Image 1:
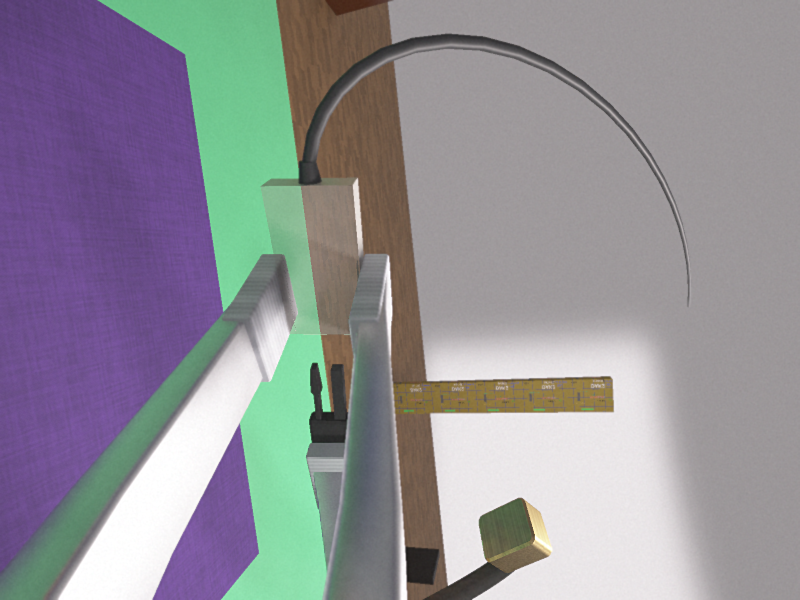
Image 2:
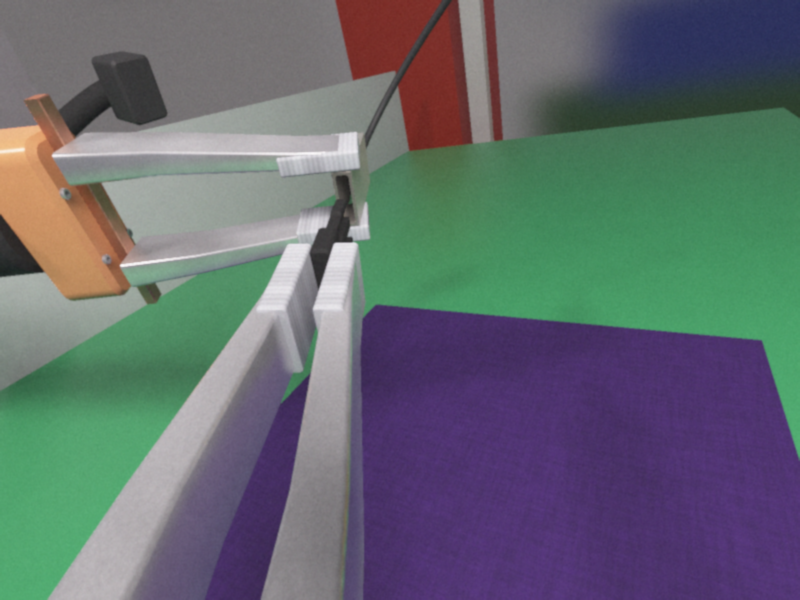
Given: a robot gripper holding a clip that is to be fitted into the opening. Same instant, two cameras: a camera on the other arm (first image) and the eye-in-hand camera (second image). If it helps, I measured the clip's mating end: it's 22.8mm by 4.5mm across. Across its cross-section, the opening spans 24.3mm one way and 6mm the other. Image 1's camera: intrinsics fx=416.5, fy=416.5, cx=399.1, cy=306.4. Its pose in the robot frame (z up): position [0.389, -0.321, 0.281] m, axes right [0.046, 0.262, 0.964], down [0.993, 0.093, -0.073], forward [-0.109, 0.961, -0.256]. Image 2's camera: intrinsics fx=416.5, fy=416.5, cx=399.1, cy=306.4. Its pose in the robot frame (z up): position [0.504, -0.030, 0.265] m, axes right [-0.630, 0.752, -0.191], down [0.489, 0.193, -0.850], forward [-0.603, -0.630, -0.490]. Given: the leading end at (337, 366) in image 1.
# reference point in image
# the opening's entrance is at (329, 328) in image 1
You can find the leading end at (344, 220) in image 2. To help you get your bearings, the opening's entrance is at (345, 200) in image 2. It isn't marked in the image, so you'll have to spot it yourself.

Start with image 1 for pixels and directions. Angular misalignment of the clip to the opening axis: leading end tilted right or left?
right
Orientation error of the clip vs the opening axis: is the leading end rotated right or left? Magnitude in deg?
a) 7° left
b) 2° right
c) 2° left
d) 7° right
b
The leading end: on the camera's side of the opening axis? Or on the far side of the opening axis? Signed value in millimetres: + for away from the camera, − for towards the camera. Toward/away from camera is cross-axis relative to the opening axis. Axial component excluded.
2.3
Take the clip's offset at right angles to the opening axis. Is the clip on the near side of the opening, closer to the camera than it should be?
No
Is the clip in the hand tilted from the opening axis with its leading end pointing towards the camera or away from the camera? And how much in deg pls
away, 1°
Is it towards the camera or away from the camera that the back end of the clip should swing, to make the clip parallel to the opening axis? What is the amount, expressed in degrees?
away, 1°
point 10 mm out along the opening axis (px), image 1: (332, 350)
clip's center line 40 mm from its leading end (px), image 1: (342, 439)
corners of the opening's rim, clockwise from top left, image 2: (334, 175), (348, 174), (356, 223), (343, 224)
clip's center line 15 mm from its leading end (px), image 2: (338, 240)
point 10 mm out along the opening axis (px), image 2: (342, 210)
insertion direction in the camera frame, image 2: [0.04, -0.64, 0.76]
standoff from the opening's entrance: 19.8 mm
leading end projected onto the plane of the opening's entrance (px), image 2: (350, 200)
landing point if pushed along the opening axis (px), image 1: (331, 324)
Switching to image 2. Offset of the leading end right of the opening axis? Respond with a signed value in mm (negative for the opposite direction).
2.2
